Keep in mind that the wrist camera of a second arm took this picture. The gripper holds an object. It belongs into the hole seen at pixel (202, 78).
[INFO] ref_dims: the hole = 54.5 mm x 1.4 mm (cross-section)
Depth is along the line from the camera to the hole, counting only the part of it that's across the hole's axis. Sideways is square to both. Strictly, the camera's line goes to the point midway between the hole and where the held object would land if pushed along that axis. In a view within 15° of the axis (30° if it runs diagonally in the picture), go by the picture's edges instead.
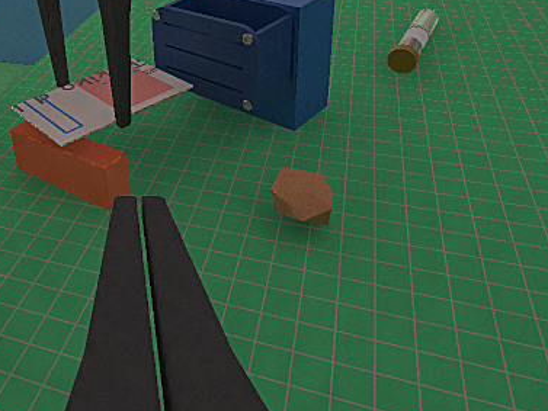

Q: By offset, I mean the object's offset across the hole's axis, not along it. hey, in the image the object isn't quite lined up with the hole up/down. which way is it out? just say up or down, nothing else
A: up
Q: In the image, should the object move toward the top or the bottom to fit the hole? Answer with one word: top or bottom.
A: bottom
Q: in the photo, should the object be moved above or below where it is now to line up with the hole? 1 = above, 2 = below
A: 2
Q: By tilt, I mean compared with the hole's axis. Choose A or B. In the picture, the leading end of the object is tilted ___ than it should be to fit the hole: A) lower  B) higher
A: A
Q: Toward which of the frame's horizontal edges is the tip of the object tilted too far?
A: Toward the bottom edge
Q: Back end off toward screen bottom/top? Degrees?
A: Toward screen top, 5°
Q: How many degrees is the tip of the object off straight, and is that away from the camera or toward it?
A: 6°, toward the camera
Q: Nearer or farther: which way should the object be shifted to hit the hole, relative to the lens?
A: Nearer
